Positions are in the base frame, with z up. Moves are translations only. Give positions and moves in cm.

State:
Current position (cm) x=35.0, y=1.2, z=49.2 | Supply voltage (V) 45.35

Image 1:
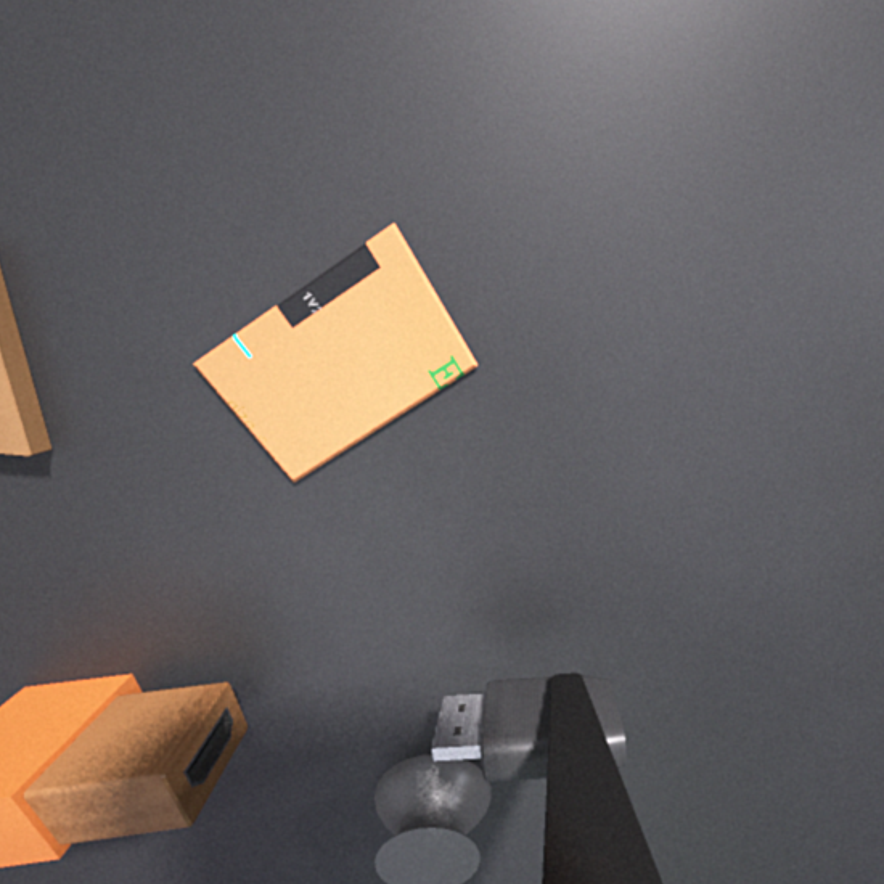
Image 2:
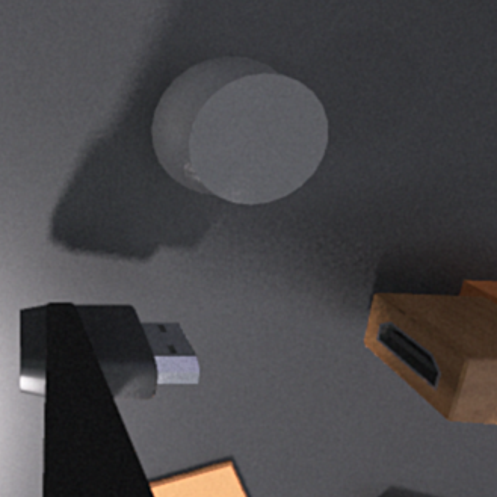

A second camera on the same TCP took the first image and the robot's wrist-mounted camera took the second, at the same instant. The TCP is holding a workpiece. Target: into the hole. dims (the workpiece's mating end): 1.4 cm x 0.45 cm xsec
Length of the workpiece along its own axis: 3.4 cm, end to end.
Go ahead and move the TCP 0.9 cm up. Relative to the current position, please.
x=0.0, y=0.0, z=0.9
